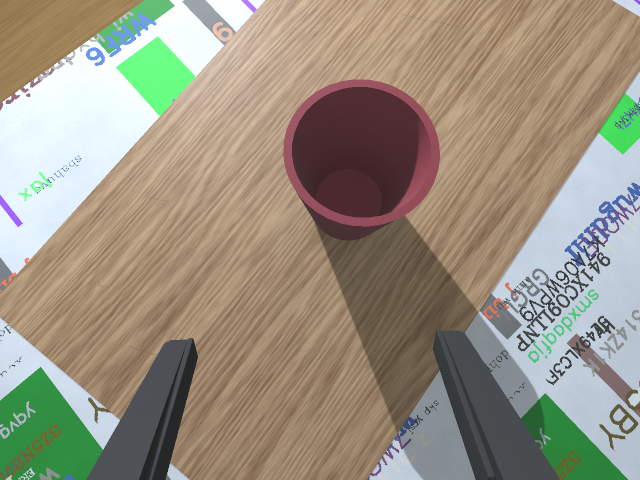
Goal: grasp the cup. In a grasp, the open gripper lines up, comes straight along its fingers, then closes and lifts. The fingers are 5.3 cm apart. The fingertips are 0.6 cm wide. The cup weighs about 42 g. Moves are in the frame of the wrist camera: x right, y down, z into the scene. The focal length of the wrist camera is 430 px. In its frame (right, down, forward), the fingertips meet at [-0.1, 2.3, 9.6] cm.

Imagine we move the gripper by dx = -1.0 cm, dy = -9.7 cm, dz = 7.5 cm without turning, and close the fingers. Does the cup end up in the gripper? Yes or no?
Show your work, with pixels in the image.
Open fingertips: [224, 53] and [358, 50]
Their height above the table: 8.4 cm
Way in: clear.
Between the pads: nothing. They close 1.2 cm to the side of it.
Answer: No

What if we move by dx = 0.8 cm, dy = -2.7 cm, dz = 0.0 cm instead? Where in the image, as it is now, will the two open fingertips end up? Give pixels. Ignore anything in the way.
[233, 226] and [471, 219]

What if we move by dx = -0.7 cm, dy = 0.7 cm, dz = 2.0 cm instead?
[192, 355] and [389, 348]
